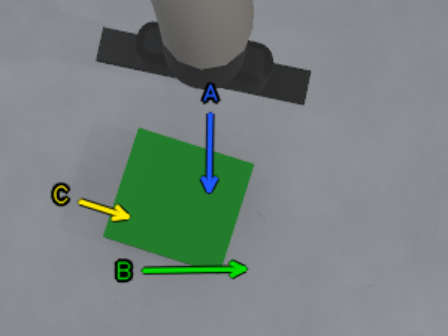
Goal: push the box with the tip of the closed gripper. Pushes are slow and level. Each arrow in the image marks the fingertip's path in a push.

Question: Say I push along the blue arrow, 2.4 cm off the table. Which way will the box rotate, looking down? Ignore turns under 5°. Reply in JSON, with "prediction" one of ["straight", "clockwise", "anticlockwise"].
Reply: {"prediction": "clockwise"}
